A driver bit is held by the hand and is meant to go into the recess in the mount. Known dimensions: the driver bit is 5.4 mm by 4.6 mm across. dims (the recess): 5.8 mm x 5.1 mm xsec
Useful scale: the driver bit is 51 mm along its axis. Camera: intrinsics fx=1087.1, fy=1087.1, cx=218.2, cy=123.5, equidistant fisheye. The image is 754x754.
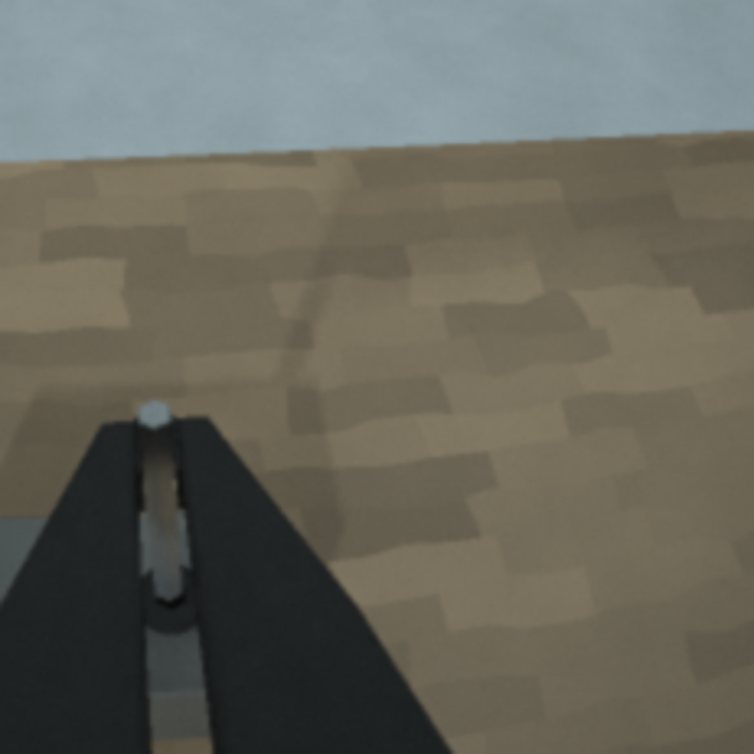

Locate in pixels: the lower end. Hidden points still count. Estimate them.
x=168, y=588
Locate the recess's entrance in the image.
x=171, y=593
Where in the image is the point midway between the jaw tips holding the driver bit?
x=156, y=434
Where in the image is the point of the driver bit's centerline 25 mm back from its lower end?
x=162, y=513
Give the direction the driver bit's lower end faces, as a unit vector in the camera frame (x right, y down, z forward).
[0.00, 0.81, 0.59]
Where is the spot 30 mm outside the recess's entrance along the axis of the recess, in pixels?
x=174, y=517
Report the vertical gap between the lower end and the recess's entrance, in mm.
2.6
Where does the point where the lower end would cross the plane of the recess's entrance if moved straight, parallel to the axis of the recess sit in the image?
x=167, y=594
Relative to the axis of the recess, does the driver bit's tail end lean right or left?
Left
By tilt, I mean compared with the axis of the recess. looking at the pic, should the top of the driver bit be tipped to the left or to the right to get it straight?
right
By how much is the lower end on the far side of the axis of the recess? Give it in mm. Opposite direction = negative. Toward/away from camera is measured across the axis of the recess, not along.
-0.3
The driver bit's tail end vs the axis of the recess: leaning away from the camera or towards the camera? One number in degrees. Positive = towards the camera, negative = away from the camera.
-5
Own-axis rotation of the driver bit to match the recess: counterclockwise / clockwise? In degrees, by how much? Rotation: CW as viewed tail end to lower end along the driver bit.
Can't tell exactly from this view: somewhere between 24° clockwise and 5° counterclockwise. A closer look or another angle would help.
